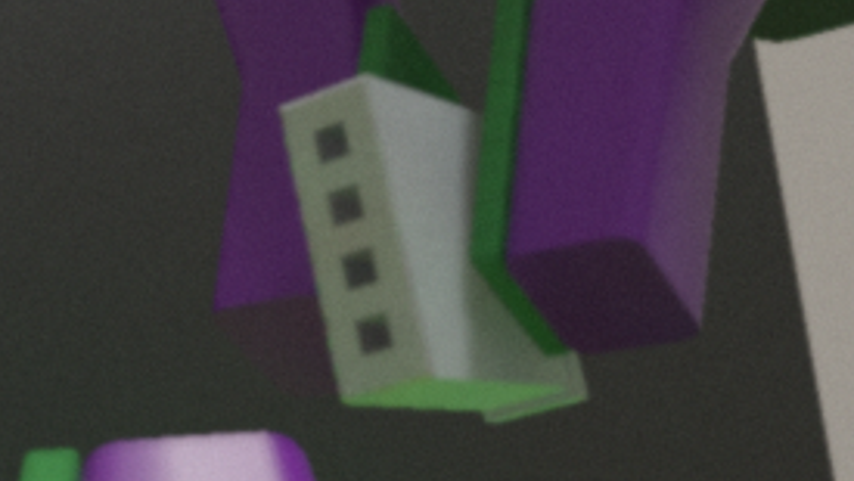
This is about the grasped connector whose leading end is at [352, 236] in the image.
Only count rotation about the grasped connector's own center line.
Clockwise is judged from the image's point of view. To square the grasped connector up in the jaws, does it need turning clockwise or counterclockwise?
clockwise
